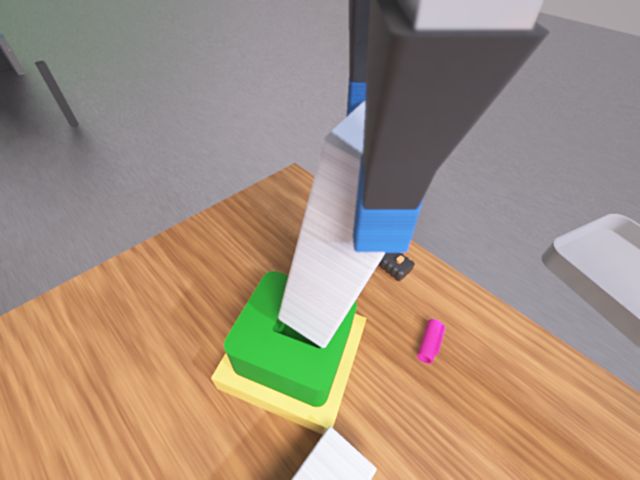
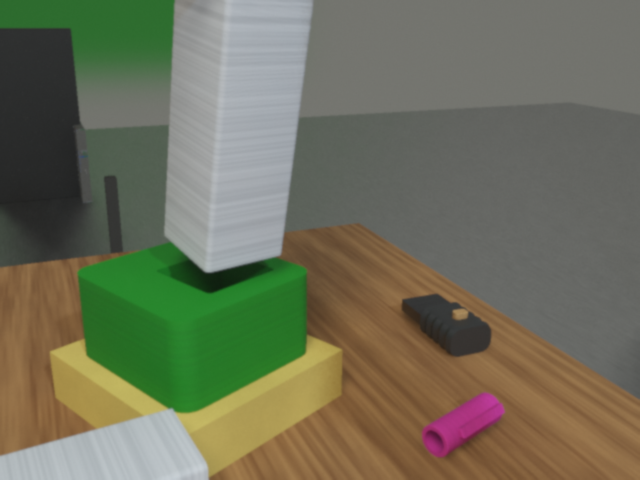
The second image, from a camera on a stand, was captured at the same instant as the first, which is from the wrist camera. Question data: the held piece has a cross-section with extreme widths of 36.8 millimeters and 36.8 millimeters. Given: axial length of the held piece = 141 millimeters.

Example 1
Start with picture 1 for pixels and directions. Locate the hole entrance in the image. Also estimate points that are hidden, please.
(305, 317)
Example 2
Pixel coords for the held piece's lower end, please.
(314, 311)
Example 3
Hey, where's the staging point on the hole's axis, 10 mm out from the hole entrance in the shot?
(305, 310)
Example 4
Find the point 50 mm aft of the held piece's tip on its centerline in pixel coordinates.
(331, 274)
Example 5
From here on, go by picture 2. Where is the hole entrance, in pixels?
(215, 270)
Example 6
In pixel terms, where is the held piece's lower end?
(222, 244)
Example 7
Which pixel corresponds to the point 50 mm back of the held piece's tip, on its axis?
(232, 130)
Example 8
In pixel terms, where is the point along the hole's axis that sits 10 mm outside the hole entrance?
(214, 248)
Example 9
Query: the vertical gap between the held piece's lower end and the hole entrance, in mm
13.9 mm
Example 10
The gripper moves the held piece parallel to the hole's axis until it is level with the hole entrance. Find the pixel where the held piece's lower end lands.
(223, 274)
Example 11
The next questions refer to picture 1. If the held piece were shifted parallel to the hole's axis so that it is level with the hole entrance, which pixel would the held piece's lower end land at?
(313, 321)
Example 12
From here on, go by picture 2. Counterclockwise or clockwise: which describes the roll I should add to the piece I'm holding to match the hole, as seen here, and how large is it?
Counterclockwise, 9°.
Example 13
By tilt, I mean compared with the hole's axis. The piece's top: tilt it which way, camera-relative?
Away from the camera.
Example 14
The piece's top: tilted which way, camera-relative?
Toward the camera.
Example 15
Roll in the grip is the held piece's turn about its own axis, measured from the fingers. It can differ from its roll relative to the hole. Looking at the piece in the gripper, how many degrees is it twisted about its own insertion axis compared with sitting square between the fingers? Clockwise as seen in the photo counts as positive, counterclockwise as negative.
29°
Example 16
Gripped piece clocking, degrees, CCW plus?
-29°
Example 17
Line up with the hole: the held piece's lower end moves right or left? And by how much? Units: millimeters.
Left, 3.4 mm
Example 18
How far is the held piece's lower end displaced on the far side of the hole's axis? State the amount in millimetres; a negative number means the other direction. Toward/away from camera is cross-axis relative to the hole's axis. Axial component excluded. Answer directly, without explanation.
-5.6
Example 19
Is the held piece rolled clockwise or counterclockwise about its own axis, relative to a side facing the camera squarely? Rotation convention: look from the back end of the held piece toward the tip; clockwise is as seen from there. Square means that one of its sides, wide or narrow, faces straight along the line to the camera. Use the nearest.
Counterclockwise
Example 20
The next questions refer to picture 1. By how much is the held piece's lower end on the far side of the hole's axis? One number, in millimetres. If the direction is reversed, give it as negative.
-3.0
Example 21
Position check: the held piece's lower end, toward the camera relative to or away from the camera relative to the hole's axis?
Toward
